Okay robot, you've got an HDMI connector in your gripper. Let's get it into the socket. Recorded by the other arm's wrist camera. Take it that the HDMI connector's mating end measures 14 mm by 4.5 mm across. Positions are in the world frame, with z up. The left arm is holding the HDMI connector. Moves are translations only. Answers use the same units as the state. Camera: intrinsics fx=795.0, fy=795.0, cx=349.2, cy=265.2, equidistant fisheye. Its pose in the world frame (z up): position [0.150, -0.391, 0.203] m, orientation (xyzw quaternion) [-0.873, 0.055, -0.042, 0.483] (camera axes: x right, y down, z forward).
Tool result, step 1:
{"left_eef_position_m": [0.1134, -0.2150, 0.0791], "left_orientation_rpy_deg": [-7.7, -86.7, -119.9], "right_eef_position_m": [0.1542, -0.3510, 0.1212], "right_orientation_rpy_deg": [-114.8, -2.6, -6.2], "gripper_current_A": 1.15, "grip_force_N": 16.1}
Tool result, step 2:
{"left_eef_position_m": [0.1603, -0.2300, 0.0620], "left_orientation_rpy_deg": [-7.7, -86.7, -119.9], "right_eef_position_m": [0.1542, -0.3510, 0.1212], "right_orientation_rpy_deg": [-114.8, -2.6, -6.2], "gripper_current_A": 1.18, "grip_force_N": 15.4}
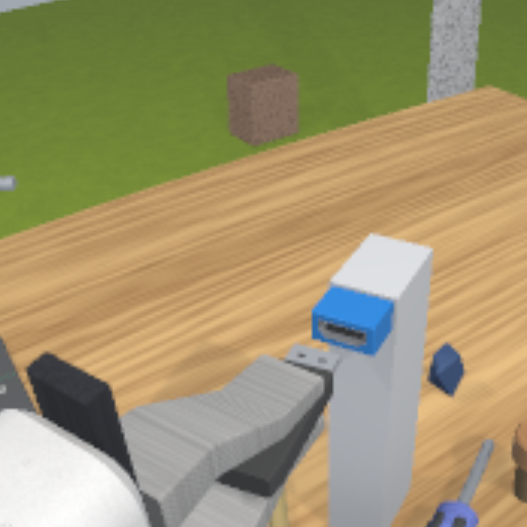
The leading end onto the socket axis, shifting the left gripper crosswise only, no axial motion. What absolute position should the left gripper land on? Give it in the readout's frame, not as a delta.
[0.1638, -0.2322, 0.0654]
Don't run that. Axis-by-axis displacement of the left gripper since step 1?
[0.0469, -0.0150, -0.0171]
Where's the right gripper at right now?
[0.1542, -0.3510, 0.1212]
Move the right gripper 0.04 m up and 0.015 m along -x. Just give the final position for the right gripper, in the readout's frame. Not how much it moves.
[0.1392, -0.3510, 0.1612]
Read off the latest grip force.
15.4 N
